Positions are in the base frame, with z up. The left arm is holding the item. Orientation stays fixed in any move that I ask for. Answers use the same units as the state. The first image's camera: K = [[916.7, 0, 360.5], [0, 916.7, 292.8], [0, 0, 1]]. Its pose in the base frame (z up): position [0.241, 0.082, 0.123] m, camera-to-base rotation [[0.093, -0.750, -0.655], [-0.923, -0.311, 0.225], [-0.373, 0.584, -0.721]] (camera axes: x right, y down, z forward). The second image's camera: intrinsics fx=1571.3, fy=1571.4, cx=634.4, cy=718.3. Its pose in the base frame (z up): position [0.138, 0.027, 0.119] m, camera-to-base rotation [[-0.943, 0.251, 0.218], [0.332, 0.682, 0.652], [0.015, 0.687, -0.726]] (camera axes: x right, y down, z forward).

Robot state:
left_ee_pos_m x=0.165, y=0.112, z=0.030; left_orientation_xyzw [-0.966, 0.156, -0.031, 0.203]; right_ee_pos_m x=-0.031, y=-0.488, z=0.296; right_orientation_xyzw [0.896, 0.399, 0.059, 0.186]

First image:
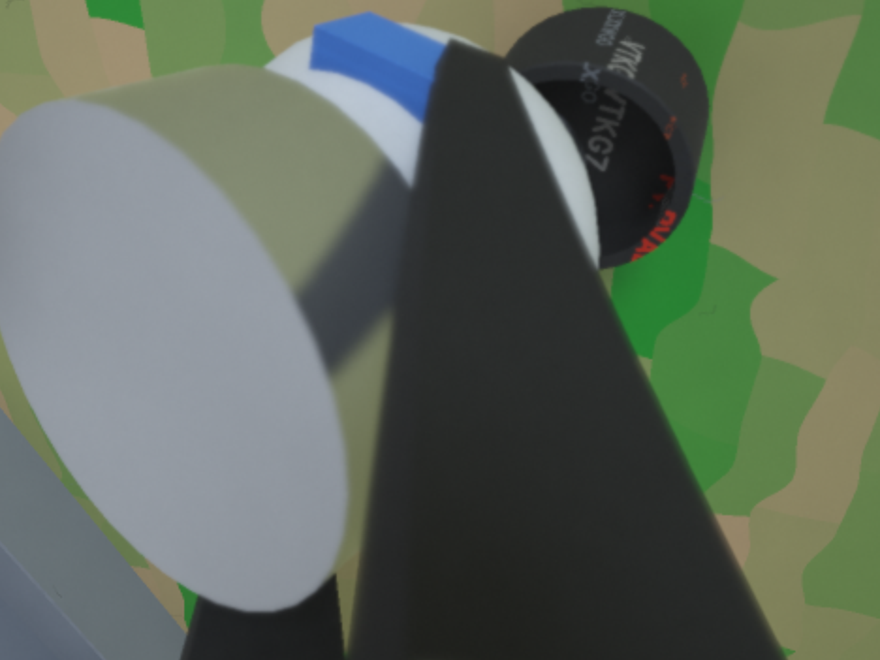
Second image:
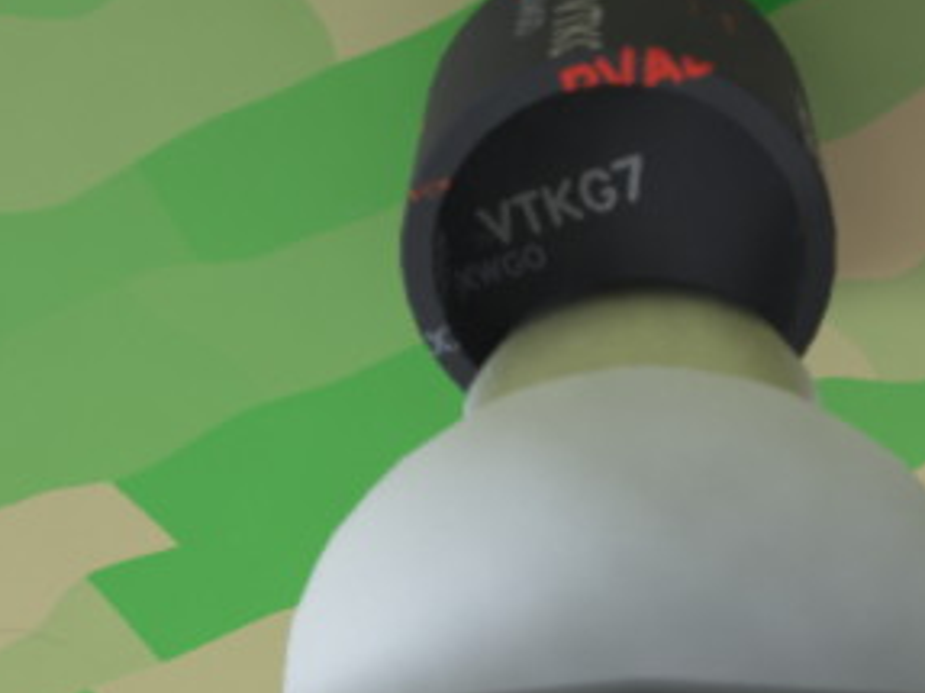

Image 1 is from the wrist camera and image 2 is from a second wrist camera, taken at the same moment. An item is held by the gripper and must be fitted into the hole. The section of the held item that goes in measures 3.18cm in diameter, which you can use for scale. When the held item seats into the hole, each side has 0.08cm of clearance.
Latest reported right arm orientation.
[0.896, 0.399, 0.059, 0.186]
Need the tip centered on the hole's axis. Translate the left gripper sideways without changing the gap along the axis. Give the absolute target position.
x=0.164, y=0.104, z=0.030
